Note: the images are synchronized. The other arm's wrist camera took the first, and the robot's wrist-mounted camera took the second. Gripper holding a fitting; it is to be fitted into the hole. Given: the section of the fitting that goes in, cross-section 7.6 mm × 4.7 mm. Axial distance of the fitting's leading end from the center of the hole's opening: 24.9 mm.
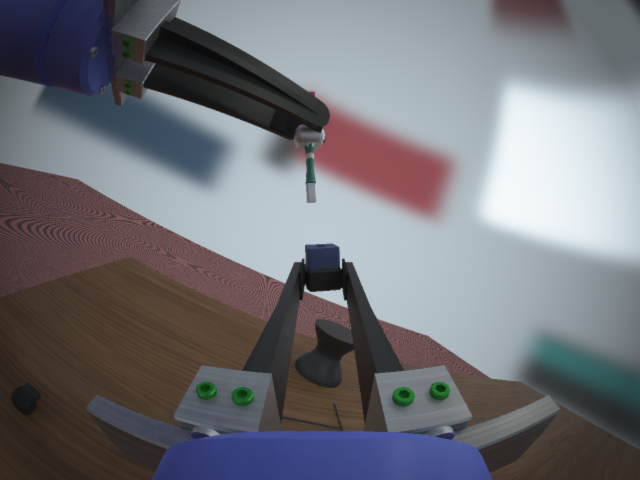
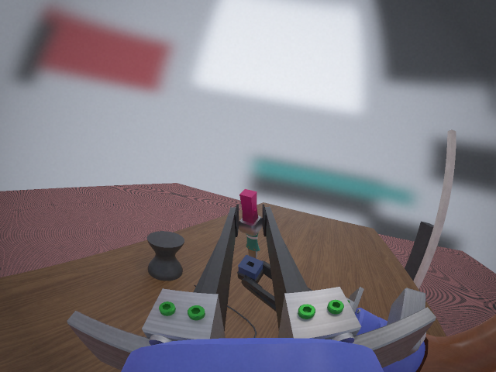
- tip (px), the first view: (311, 202)
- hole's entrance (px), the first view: (321, 246)
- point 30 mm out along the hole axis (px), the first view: (319, 193)
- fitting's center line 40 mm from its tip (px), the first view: (308, 133)
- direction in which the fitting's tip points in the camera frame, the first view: [0.04, 1.00, 0.04]
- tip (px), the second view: (253, 255)
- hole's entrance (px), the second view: (250, 263)
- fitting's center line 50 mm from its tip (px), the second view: (249, 211)
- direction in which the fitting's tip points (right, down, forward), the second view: [0.07, 0.86, 0.50]
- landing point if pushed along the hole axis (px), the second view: (253, 270)
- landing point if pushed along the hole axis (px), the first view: (312, 247)
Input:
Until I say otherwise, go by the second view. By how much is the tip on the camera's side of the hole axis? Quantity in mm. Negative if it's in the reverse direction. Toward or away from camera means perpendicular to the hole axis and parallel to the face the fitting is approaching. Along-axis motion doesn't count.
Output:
8
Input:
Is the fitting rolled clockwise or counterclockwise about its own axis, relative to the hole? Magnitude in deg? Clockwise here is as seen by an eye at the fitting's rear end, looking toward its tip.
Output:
Can't tell exactly from this view: somewhere between 12° clockwise and 17° counterclockwise. I'd look again from closer, or from another side.
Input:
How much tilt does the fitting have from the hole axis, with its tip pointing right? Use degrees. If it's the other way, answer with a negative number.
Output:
3
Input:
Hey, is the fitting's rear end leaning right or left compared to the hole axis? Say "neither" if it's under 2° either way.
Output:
left
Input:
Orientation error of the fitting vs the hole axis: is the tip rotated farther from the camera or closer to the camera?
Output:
closer
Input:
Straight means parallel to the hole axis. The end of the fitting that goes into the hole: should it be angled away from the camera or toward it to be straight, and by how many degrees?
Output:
Away from the camera, 2°
